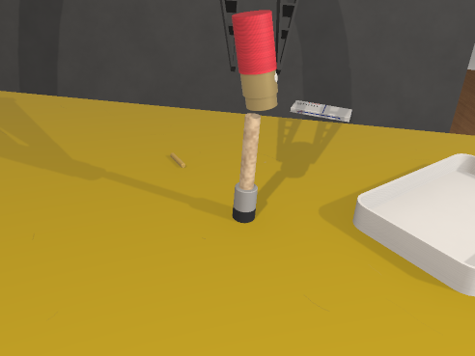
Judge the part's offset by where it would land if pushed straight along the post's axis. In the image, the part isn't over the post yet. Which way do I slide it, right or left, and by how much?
Left, 5.8 mm

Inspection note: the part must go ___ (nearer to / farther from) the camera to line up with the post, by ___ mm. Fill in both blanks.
Farther from, 6.6 mm

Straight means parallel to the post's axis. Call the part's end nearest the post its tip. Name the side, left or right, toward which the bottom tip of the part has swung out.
right
